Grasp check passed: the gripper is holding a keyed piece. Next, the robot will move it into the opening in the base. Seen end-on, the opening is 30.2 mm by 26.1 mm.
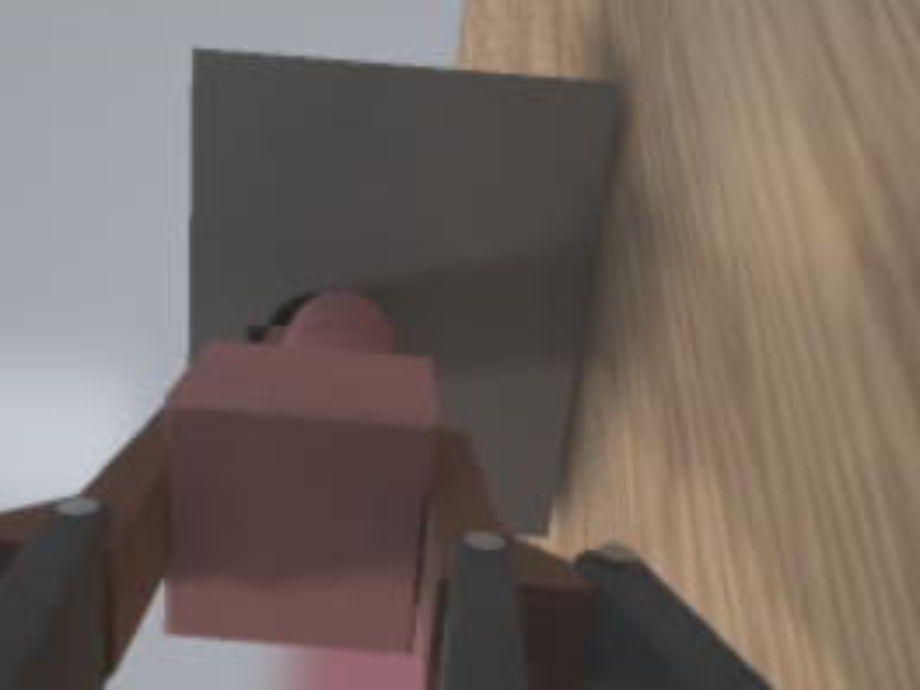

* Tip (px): (340, 344)
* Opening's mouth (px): (320, 346)
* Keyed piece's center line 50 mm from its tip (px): (325, 405)
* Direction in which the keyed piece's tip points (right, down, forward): [0.04, -0.33, 0.94]
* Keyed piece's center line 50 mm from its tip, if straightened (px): (336, 407)
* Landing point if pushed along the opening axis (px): (340, 341)
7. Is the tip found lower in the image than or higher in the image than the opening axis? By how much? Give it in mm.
Higher, 1 mm
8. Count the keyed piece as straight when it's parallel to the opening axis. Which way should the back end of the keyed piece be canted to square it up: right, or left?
It should be canted right.
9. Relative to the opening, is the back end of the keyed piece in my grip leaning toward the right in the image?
No
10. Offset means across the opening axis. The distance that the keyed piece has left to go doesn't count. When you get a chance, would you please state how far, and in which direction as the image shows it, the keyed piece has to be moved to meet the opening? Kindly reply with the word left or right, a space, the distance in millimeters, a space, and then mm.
left 5 mm
